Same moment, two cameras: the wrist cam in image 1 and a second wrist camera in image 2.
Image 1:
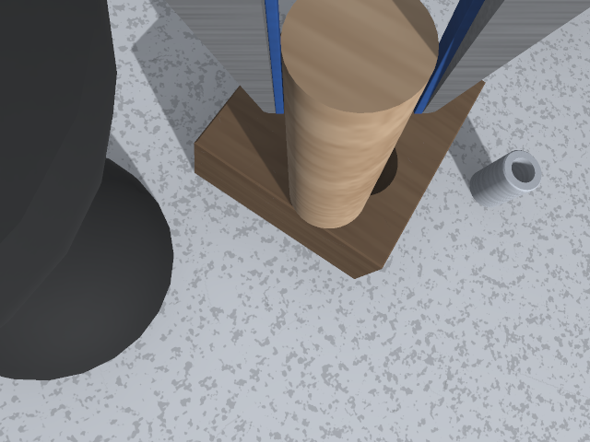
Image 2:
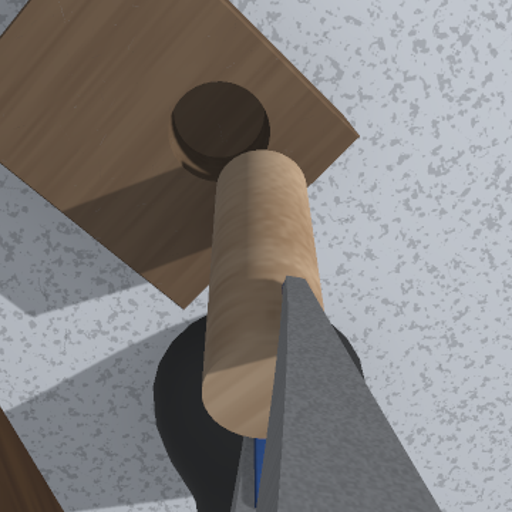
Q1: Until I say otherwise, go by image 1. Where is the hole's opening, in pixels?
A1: (360,157)

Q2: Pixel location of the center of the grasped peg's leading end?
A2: (328,190)

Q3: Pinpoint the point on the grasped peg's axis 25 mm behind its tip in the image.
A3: (333,166)

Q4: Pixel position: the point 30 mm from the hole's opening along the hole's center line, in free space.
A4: (390,123)

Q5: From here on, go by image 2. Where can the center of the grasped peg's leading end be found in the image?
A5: (261,190)

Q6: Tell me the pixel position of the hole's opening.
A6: (219,133)

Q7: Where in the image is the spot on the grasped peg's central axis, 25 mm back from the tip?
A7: (262,233)

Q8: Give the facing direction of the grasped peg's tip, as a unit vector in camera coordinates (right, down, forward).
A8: [0.00, -0.57, 0.82]

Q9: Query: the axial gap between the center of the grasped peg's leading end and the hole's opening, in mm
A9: 4.8

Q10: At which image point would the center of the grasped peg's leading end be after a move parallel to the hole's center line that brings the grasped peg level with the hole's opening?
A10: (260,186)

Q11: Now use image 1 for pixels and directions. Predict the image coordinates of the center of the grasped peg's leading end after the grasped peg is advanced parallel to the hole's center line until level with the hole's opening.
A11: (324,194)

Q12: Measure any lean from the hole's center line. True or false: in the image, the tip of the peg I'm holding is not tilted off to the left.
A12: True

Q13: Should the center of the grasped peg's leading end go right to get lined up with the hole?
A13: Yes

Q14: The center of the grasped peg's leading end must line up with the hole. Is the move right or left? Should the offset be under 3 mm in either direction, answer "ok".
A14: Right

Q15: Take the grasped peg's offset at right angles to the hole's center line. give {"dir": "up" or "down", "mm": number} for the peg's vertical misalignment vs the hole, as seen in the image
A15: {"dir": "down", "mm": 16.7}

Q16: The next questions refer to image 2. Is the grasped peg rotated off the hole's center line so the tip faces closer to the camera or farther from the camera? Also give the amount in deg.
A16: 12 deg closer

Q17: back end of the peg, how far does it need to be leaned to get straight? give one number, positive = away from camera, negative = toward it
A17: -12°

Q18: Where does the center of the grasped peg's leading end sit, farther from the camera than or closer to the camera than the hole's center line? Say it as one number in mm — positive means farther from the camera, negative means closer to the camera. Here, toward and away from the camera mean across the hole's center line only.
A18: 19.1
